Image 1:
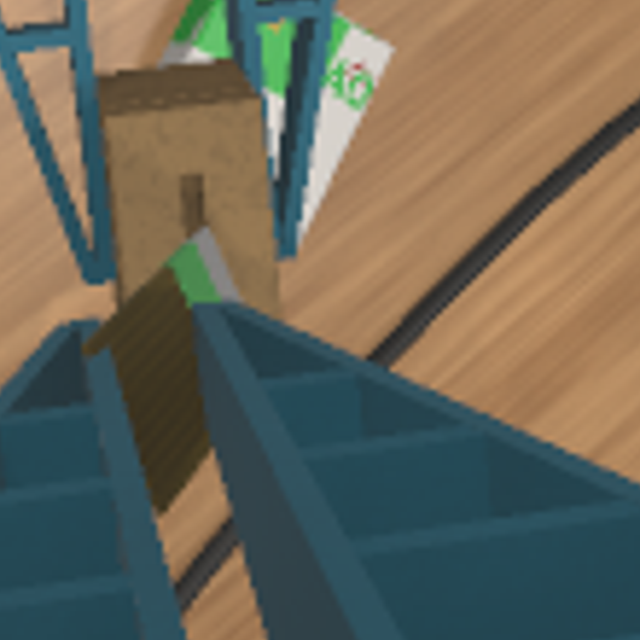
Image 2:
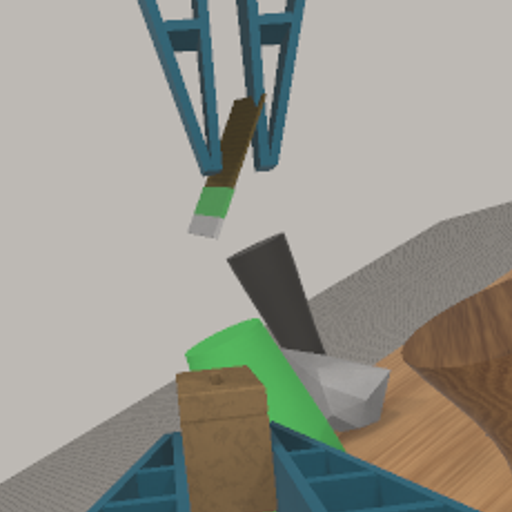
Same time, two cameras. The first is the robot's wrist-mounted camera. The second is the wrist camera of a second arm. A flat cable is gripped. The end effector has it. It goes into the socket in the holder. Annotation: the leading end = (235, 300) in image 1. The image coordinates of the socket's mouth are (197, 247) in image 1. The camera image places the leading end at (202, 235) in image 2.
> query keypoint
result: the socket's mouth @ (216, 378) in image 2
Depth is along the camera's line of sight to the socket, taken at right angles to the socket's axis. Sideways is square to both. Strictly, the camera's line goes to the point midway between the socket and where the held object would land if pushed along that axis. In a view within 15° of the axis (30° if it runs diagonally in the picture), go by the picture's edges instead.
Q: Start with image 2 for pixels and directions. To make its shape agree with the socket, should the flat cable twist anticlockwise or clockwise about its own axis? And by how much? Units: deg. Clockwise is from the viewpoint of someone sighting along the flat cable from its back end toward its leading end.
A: clockwise, 19 degrees
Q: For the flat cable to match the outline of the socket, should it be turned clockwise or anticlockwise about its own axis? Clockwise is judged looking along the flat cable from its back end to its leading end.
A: clockwise
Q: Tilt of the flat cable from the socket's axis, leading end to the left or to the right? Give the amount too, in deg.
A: left, 25 degrees
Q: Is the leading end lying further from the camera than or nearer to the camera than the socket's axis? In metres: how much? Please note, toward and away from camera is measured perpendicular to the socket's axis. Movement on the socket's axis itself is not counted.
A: nearer, 0.003 m
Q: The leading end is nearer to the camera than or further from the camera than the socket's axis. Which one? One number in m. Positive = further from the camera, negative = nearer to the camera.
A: -0.003
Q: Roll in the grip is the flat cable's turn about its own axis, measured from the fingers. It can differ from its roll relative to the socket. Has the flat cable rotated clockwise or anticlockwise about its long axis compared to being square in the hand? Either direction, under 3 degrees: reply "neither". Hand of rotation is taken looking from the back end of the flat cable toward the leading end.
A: anticlockwise
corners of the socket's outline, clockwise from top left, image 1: (179, 176), (200, 174), (215, 316), (194, 319)
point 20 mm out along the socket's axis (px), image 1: (222, 305)
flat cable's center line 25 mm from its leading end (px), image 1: (140, 409)
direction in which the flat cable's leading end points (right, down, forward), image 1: [0.31, -0.19, 0.93]
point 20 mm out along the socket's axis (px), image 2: (207, 281)
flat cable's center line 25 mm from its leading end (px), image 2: (243, 117)
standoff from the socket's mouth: 0.029 m
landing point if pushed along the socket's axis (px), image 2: (216, 381)
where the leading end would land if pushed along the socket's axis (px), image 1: (197, 215)
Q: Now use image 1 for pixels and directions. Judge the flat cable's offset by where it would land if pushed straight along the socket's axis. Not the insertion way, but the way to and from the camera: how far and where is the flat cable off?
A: 3 mm too close to the camera
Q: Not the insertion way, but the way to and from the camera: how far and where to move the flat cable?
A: 3 mm farther from the camera
